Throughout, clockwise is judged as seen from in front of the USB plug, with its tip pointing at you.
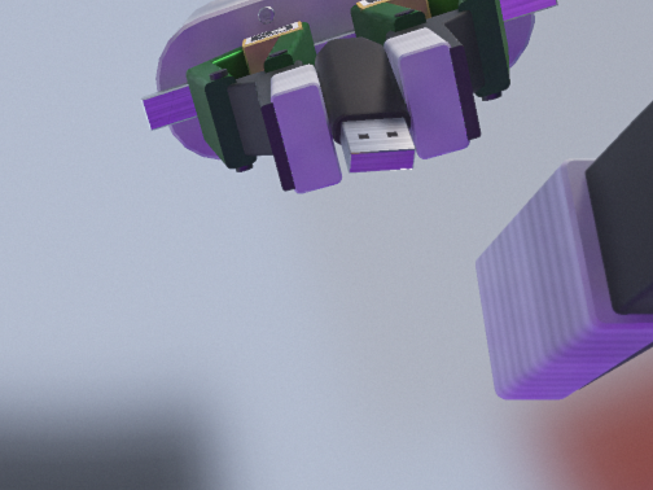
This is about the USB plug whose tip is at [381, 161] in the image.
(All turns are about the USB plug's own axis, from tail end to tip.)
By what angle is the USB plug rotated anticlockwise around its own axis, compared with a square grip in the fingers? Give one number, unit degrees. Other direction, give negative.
-15
